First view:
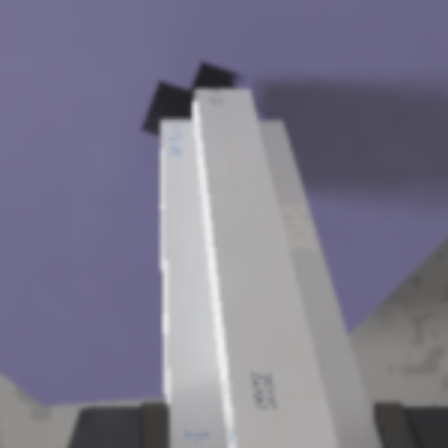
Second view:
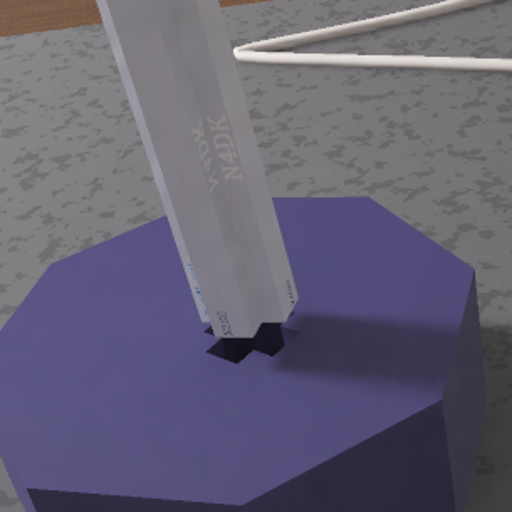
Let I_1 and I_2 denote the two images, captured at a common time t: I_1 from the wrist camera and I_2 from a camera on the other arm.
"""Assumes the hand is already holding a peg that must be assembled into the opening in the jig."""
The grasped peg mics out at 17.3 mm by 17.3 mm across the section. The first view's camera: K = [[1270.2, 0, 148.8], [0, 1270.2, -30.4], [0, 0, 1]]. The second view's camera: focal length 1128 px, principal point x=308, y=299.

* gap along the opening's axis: 5.9 mm
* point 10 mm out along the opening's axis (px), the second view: x=240, y=290
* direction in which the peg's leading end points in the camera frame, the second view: [0.21, 0.82, 0.54]

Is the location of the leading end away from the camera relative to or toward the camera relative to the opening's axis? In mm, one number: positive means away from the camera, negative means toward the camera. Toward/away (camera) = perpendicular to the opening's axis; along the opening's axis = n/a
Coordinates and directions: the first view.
1.6
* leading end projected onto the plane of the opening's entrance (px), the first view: x=216, y=131

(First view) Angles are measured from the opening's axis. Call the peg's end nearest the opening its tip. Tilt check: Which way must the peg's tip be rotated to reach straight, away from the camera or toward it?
The tip must be rotated 2° toward the camera.

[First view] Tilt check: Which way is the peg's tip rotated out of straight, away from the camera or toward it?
The tip is rotated 2° away from the camera.
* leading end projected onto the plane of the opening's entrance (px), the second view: x=256, y=336
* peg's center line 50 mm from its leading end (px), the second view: x=178, y=69
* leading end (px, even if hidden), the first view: x=221, y=145
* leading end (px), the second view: x=250, y=311

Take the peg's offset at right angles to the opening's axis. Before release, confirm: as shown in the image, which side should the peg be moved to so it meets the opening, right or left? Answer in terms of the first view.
Left

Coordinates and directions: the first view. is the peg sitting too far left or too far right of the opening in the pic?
too far right

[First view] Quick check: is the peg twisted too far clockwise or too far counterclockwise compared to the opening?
counterclockwise
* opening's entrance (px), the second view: x=250, y=332

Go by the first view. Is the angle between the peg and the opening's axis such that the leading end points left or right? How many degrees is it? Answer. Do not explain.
right, 3°

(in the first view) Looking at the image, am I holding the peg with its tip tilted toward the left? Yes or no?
No
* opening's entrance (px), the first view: x=206, y=123
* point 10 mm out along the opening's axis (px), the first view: x=213, y=149
